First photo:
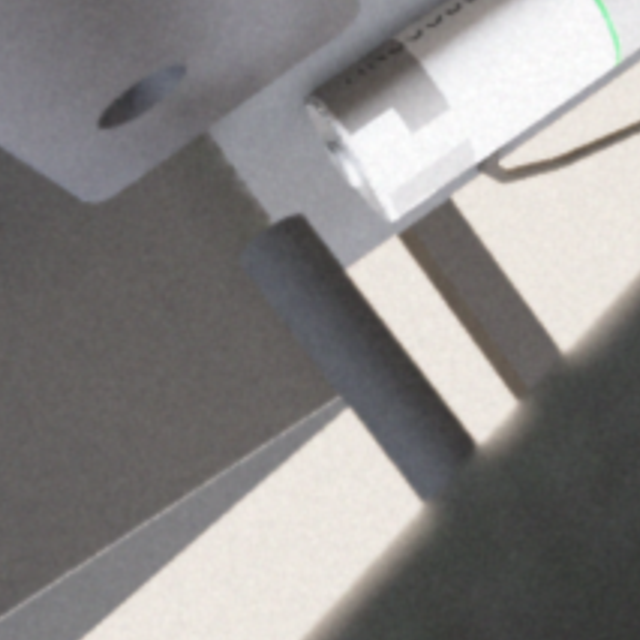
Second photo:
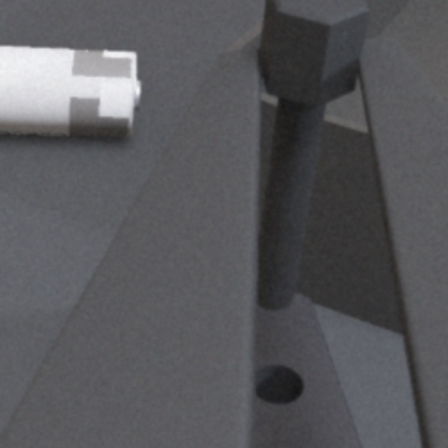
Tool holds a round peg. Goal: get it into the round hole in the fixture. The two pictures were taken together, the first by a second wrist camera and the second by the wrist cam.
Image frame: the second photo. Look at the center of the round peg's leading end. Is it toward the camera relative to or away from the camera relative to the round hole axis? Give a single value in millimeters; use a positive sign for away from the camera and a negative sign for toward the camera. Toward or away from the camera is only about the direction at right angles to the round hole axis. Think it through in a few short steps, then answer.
The second photo: tip at (272,294), round hole at (277,384)
The first photo: tip at (272,240), round hole at (142,97)
Let g be the gap along the axis, d the offset away from the second photo's camera, and s the offset to the right in the second photo
s ≈ -2.6 mm
In the second photo it looks 12.9 mm out along the axis: 0.74 g + 0.68 d + 0.01 s = 12.9
In the first photo it looks 15.2 mm out along the axis: 0.96 g + 0.25 d - 0.07 s = 15.2
Solving: g = 14.9 mm, d = 2.8 mm
Final answer: +2.8

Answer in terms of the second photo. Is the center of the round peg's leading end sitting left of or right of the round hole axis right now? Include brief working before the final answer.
Tip at (272,294), round hole at (277,384)
Gap along the axis ≈ 14.8 mm
Pushed straight in, it lands at (263,368)
Its miss has a component of 16.1 px left
Scale that way ≈ 6.26 px/mm
Offset = 16.1 / 6.26 = 2.6 mm
Final answer: Left

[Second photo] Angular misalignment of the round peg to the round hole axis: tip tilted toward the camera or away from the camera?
Away

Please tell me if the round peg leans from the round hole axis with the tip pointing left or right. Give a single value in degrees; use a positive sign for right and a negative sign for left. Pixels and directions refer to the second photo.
-1
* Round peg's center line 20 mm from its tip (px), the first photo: (415,428)
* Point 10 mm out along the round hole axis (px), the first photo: (215,197)
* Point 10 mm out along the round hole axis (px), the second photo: (284,333)
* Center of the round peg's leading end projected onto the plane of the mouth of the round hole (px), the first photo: (166,94)
